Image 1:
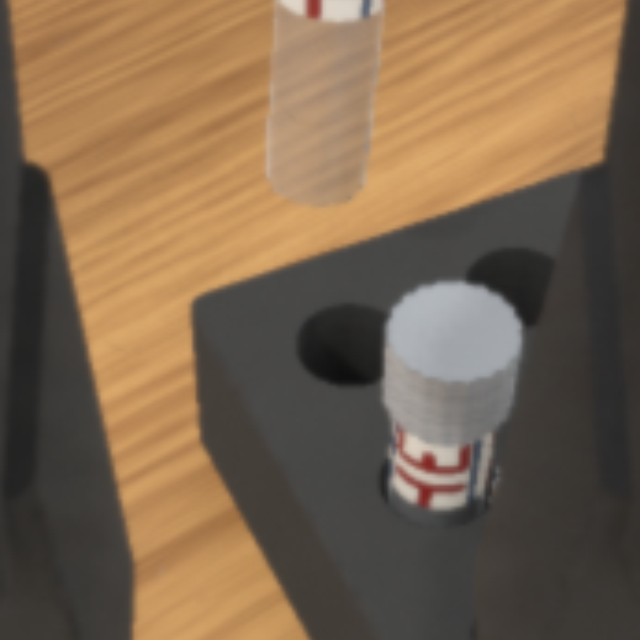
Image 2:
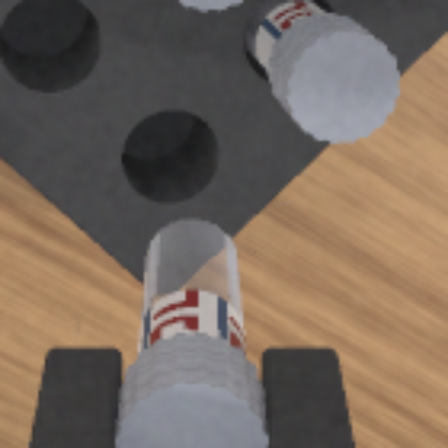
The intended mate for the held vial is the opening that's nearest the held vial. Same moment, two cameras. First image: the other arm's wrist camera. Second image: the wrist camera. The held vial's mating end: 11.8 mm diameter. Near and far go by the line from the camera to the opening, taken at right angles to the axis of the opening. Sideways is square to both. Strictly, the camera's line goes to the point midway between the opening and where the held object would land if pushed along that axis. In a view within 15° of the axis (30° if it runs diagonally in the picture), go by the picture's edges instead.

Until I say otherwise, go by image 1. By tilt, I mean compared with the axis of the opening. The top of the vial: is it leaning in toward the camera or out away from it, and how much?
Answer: Out away from the camera, 9 degrees
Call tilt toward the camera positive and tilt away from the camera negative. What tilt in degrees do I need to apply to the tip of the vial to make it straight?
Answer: -9°
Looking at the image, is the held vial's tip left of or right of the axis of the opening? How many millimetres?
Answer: 5 mm left
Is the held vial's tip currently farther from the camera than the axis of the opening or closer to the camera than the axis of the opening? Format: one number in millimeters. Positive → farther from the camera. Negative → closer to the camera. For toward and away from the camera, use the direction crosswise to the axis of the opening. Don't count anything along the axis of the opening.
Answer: 3
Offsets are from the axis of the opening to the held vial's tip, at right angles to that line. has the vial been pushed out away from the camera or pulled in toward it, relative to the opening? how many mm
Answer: pushed out away from the camera, 3 mm
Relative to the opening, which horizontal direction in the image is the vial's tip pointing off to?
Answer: Left
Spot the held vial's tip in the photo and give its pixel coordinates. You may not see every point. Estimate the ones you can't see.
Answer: (315, 180)
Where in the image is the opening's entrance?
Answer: (350, 344)
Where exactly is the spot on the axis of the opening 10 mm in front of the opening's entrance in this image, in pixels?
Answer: (353, 289)
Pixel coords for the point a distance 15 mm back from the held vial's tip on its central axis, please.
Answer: (325, 62)
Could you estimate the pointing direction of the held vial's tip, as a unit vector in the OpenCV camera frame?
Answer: [-0.06, 0.65, 0.76]
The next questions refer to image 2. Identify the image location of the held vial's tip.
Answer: (191, 258)
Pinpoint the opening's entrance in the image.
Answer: (170, 157)
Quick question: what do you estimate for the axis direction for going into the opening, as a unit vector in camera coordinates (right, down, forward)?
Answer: [-0.17, -0.30, 0.94]
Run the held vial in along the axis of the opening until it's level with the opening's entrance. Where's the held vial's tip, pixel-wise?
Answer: (162, 193)
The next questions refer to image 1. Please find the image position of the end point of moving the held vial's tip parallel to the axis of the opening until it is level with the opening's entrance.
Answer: (313, 327)
